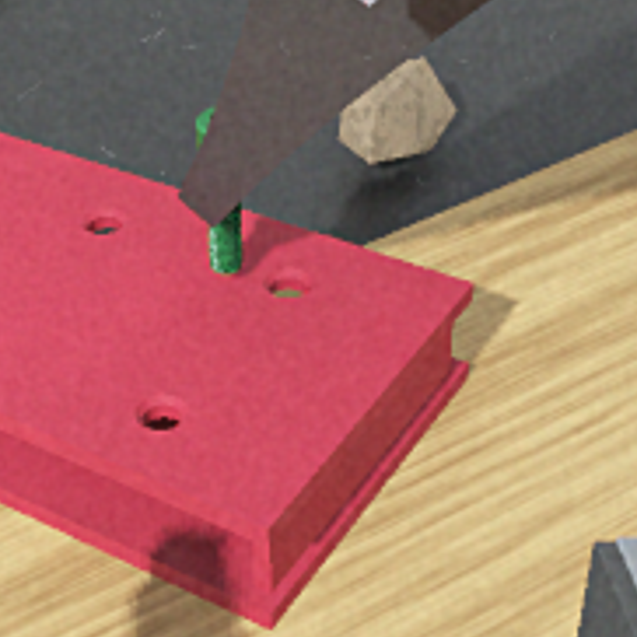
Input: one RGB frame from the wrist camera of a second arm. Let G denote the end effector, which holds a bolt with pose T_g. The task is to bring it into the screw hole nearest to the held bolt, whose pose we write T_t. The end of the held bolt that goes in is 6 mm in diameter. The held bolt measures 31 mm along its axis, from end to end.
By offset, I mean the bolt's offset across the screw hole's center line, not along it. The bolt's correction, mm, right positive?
10.9 mm
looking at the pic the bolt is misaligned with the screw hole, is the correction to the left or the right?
to the right
